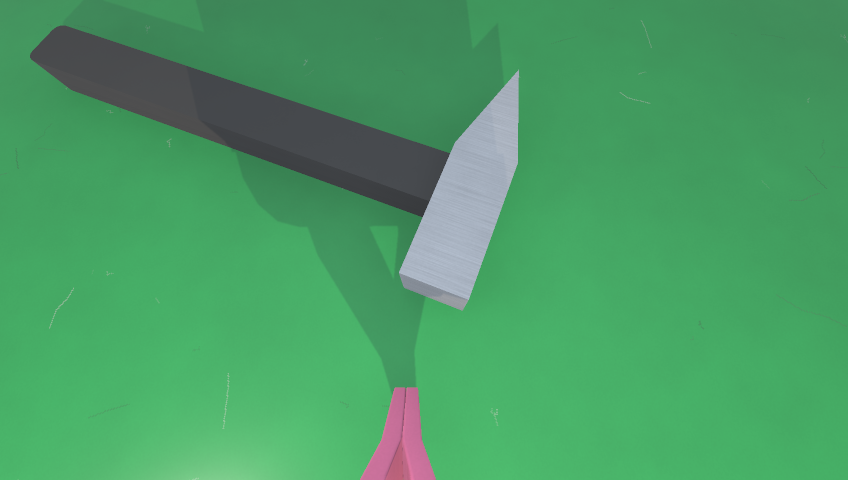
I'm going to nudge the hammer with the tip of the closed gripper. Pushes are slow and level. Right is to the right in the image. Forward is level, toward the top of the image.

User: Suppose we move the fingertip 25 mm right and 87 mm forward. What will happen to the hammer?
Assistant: It slides, and turns counterclockwise by about 15° (seen from above).

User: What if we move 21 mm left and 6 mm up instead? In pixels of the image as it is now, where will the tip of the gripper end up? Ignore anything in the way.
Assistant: [351, 410]

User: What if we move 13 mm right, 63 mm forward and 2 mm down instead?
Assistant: [435, 260]

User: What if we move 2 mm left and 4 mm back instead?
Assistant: [402, 419]

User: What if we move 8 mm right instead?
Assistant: [425, 408]
